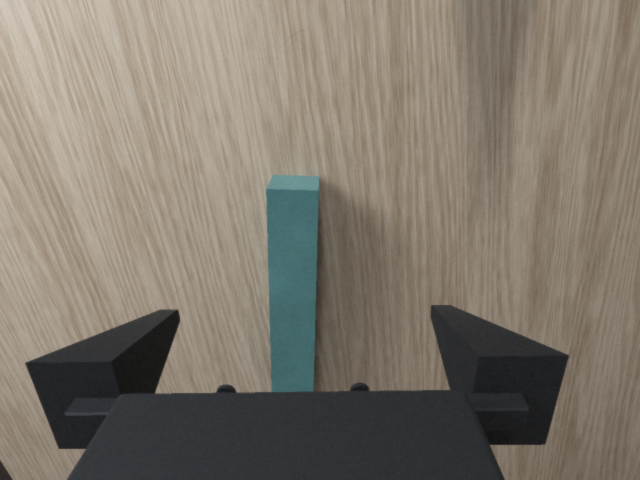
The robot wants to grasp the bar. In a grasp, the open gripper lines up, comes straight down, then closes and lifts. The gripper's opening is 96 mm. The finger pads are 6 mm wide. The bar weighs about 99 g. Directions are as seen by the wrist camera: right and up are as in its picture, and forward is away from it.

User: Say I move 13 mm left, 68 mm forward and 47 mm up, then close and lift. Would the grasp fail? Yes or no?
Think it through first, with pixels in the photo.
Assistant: Open fingertips: (199, 207) and (373, 203)
Their height above the table: 10 mm
Way in: clear.
The fingers overlap it by 19 mm from their tips.
Width at the pads: 25 mm
Once gripped, the pads press on it head-on.
Weight: about 99 g
Center of mass: (294, 303), 60 mm horizontally from the middle of where it's gripped
The pads can hold that.
Answer: No
